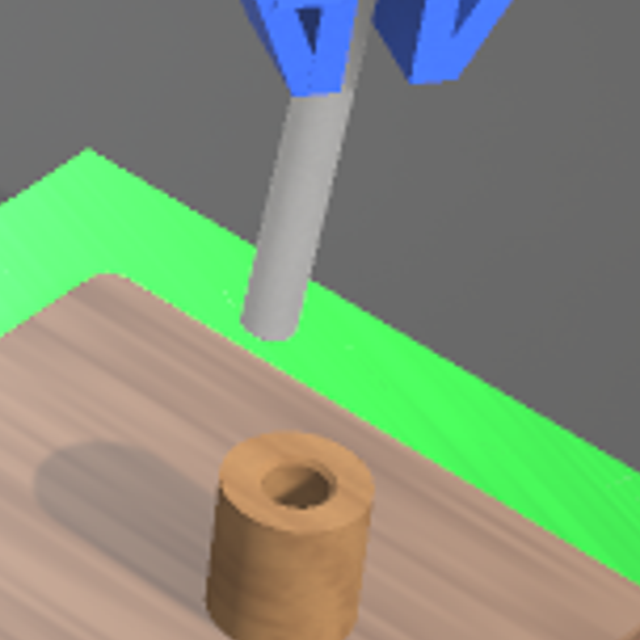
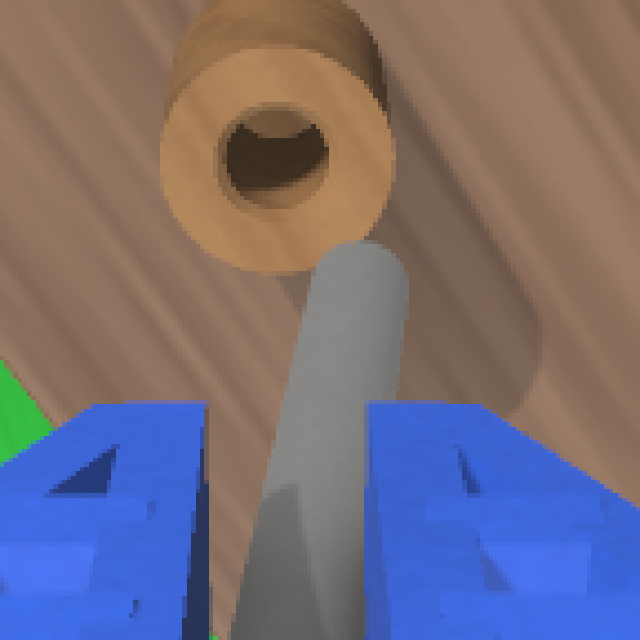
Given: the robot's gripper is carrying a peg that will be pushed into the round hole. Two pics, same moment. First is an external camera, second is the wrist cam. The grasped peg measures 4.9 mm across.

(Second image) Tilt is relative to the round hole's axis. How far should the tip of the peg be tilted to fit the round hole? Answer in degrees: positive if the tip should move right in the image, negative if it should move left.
-5°

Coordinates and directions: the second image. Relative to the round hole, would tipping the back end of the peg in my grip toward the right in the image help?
Yes

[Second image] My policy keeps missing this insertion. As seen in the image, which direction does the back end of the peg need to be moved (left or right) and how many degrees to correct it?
Right, 5 degrees

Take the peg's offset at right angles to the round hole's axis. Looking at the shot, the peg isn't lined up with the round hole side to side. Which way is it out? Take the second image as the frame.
Right
